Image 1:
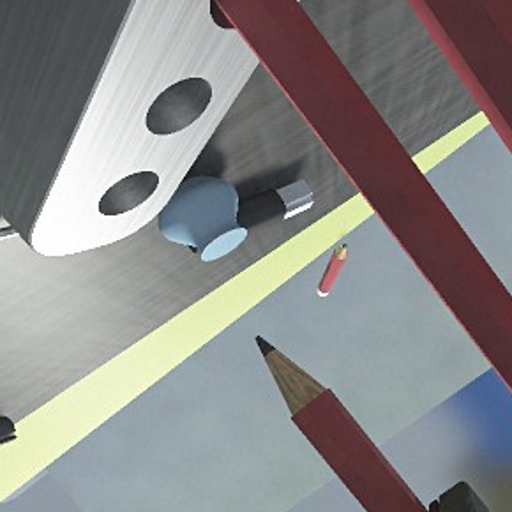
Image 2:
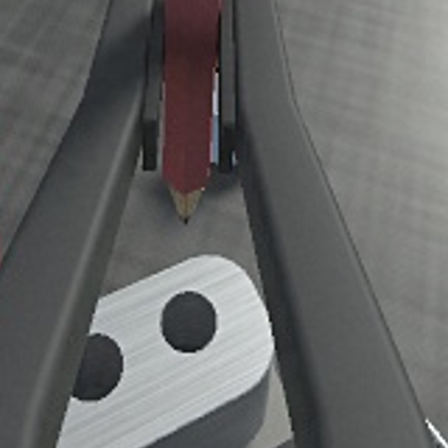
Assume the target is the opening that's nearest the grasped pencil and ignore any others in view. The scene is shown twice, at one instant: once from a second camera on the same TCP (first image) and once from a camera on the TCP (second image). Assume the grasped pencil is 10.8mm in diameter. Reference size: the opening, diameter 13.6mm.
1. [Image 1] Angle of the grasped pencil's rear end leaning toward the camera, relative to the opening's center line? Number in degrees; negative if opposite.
4.3
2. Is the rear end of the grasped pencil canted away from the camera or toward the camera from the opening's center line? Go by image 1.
Toward
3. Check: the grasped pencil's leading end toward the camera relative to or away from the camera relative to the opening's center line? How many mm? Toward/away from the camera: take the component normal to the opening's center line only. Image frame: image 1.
Toward, 3 mm
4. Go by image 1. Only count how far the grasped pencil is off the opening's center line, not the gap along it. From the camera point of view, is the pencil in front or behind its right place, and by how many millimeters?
In front, 3 mm
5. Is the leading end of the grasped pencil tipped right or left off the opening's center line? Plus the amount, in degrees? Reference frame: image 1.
Right, 1.6°
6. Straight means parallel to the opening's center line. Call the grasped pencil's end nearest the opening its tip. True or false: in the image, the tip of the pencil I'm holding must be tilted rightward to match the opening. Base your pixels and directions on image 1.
False
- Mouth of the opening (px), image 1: (129, 193)
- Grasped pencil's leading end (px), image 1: (256, 336)
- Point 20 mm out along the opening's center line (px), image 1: (197, 273)
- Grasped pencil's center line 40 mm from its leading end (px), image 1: (374, 481)
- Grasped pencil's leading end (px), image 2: (185, 222)
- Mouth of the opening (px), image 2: (188, 321)
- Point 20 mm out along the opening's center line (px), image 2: (191, 265)
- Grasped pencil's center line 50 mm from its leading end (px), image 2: (191, 61)
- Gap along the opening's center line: 38 mm
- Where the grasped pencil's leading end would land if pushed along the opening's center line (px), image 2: (181, 333)
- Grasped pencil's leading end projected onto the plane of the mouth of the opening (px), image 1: (127, 186)
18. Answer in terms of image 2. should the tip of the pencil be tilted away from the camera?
no
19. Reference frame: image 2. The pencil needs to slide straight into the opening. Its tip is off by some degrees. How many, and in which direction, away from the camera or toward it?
4.6 degrees, away from the camera.
